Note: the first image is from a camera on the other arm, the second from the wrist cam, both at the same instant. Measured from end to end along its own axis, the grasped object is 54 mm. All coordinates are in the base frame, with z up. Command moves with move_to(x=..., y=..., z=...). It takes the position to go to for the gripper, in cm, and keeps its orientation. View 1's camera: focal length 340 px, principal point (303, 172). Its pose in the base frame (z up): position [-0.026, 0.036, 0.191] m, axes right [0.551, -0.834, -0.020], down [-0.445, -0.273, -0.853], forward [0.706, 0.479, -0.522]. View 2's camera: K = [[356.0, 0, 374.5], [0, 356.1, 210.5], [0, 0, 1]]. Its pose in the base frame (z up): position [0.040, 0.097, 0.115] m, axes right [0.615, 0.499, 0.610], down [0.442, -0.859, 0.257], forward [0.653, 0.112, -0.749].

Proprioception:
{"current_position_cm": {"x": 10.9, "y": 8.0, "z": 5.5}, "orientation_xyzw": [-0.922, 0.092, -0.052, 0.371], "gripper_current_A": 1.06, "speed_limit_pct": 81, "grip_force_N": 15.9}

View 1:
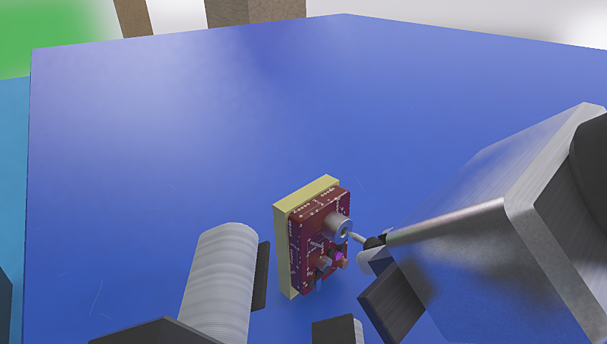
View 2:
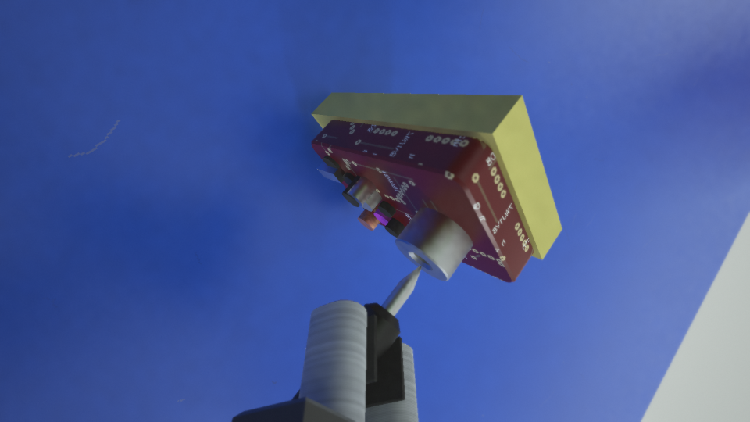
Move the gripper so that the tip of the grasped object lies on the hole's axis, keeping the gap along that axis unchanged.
move_to(x=10.8, y=8.0, z=5.5)
